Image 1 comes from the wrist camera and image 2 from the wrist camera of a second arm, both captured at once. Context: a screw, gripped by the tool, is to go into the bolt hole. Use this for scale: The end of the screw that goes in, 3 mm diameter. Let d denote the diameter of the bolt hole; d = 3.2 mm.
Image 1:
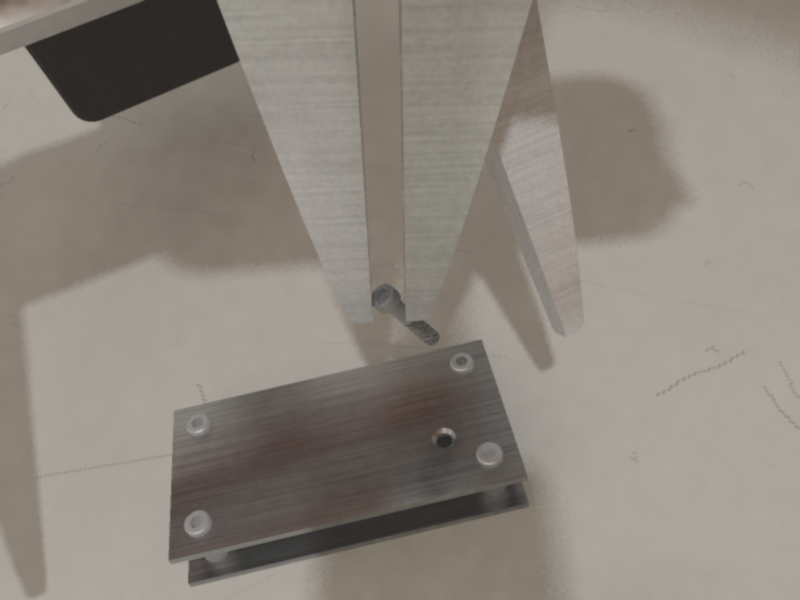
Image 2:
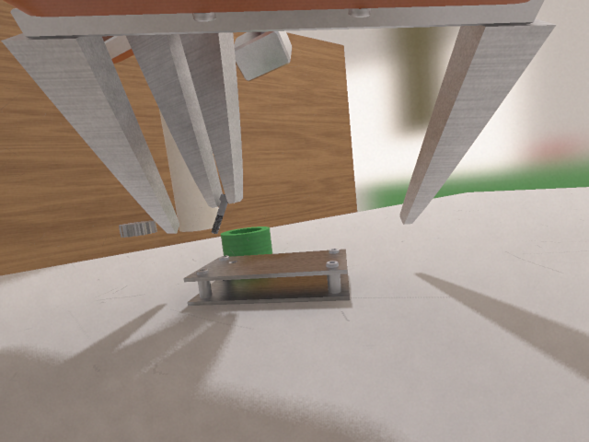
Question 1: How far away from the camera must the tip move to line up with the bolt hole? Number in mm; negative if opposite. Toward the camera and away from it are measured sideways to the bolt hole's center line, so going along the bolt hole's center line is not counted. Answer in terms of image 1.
-11
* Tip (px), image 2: [214, 232]
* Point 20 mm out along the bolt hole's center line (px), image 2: [227, 220]
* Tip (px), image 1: [433, 339]
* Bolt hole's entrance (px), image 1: [443, 438]
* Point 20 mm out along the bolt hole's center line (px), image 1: [431, 374]
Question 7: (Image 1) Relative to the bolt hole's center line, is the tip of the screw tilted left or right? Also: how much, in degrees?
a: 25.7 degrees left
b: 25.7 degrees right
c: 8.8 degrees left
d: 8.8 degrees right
b
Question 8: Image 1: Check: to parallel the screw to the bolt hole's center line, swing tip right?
No
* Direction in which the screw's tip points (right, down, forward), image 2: [-0.34, 0.93, 0.13]
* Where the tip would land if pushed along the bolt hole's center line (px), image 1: [442, 390]
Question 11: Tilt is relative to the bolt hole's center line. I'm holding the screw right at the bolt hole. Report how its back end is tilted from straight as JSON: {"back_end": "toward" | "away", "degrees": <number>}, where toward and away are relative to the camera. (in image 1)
{"back_end": "toward", "degrees": 4.7}
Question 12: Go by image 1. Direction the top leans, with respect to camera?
Toward the camera.
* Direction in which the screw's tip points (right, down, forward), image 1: [0.55, 0.47, 0.69]
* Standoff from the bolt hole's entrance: 16 mm
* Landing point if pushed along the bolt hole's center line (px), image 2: [219, 269]
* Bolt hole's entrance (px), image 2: [233, 262]
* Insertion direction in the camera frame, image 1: [0.14, 0.67, 0.73]
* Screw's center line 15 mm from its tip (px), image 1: [387, 300]
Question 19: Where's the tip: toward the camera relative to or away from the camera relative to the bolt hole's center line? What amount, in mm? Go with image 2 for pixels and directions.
Toward, 9 mm
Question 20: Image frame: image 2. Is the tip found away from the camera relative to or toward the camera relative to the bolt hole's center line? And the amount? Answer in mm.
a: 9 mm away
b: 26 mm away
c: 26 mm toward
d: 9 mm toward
d
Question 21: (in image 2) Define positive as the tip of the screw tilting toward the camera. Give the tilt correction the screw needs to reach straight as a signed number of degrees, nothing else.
9.2
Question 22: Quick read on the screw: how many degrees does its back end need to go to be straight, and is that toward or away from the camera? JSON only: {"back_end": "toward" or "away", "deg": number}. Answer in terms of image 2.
{"back_end": "away", "deg": 9.2}
